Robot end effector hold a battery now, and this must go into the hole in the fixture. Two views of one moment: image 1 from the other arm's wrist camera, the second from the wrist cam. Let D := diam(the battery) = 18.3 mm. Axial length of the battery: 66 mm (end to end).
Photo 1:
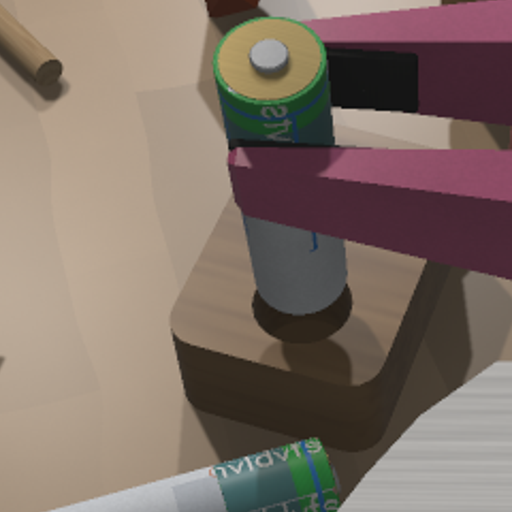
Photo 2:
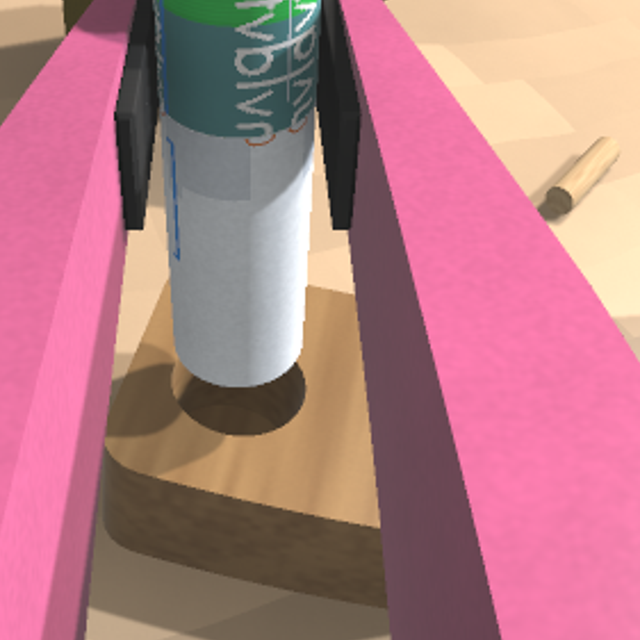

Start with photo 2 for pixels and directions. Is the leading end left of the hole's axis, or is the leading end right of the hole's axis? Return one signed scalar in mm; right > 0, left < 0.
-1.2
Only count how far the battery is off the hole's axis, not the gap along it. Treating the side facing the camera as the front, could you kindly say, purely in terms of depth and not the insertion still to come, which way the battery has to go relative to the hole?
Toward the back
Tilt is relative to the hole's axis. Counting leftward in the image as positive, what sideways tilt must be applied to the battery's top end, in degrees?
-6.1°
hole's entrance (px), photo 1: x=302, y=303
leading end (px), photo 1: x=301, y=275
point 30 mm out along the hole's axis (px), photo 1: x=292, y=205
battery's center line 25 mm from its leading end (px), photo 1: x=290, y=202
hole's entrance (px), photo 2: x=239, y=382
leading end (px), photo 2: x=238, y=340
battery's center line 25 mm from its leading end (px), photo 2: x=237, y=211
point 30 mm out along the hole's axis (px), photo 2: x=263, y=242
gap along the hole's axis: 10.7 mm
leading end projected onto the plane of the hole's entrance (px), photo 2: x=230, y=385
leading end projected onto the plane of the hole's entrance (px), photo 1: x=304, y=308
